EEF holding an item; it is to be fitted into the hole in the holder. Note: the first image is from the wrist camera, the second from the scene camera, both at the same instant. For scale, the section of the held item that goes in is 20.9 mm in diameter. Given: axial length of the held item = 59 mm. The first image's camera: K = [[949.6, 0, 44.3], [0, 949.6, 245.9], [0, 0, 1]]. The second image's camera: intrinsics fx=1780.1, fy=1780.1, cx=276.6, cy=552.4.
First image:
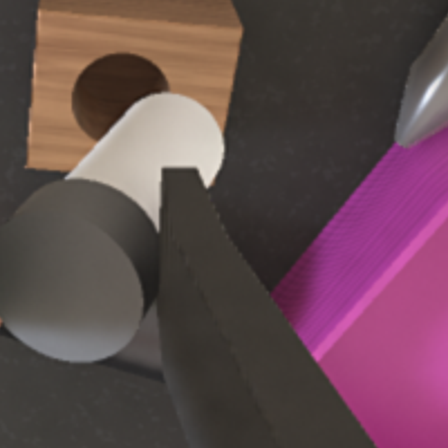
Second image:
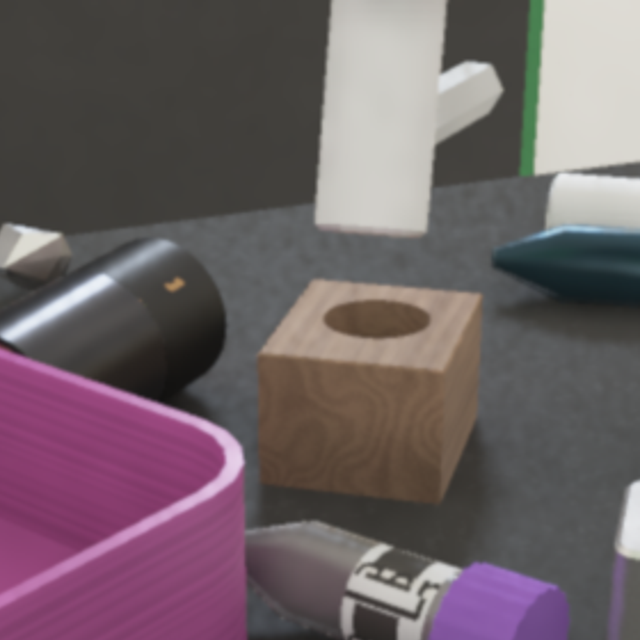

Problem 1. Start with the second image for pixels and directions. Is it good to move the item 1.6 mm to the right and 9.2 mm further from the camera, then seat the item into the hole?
Not yet. Swing the item's tail end 4° to the left and 20° nearer to the camera, pivoting on its tip. Then make that move, and slide it straight in.
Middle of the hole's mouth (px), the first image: [121, 101]
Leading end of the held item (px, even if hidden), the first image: [171, 142]
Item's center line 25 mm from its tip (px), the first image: [132, 195]
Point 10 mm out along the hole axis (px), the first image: [122, 119]
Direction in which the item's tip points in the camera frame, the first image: [0.38, -0.45, 0.81]
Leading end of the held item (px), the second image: [369, 233]
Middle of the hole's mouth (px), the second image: [376, 318]
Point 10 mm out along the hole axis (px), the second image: [377, 270]
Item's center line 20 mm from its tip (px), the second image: [378, 124]
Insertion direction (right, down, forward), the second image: [0.01, 0.88, 0.48]
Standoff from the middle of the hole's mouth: 20.5 mm
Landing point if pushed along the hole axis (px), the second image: [368, 336]
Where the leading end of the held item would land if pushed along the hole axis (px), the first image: [165, 103]
